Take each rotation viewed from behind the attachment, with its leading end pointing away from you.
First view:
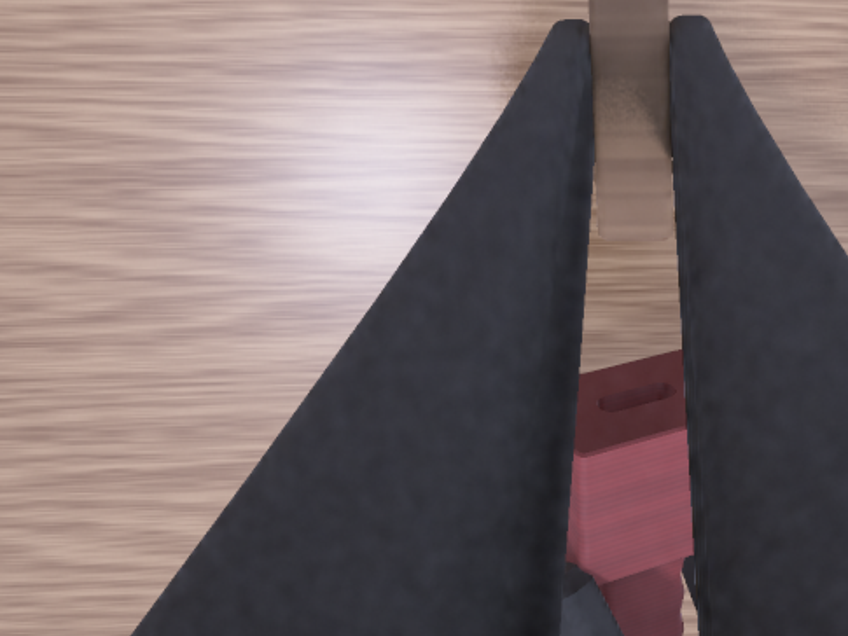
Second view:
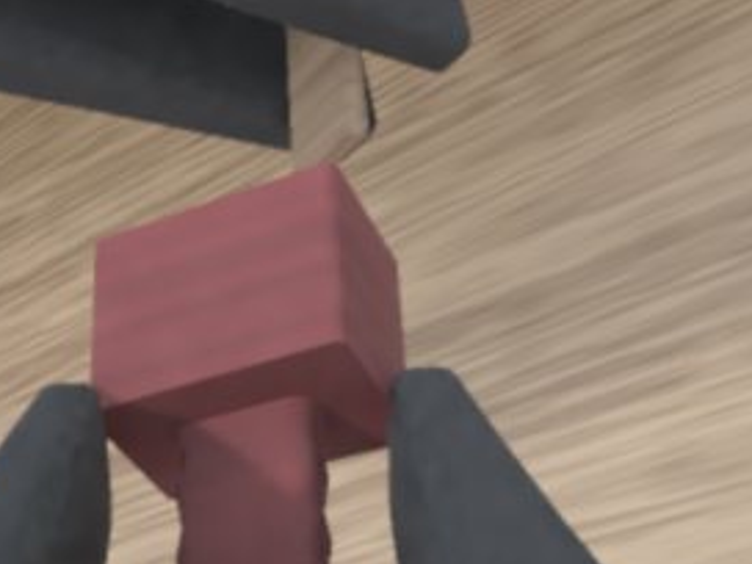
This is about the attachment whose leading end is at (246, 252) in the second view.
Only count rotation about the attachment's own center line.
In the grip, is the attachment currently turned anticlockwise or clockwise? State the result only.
Anticlockwise

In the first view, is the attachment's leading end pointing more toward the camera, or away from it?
Toward

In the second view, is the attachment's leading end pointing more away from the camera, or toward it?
Away
